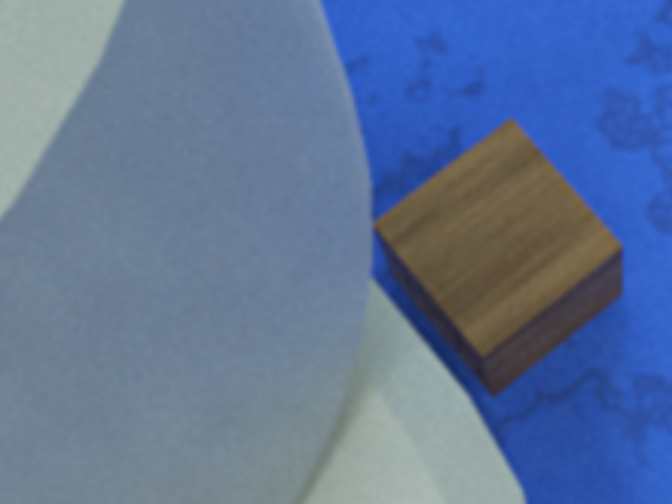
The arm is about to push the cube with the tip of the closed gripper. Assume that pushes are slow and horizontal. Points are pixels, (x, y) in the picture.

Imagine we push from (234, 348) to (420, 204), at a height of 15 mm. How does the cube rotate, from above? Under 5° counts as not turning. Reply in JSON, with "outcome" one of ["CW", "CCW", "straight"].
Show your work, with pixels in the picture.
In the picture, it goes mostly right.
The center of mass is at (502, 260). Projected to the push's height, it's at (500, 248).
The push's line passes above the center of mass.
Pushing right, above the center of mass, turns it clockwise.
Answer: {"outcome": "CW"}
